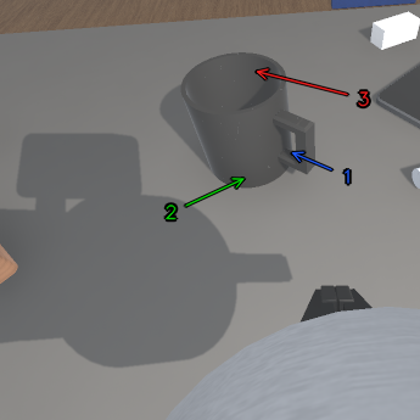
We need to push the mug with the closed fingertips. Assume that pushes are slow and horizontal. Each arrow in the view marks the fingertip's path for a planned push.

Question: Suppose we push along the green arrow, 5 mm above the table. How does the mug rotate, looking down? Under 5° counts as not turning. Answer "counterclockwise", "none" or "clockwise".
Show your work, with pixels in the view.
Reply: The push goes from [185, 205] to [243, 179].
In the view, it goes mostly right.
The center of mass is at [250, 130]. Projected to the push's height, it's at [255, 154].
The push's line passes below the center of mass.
Pushing right, below the center of mass, turns it counterclockwise.
Answer: counterclockwise
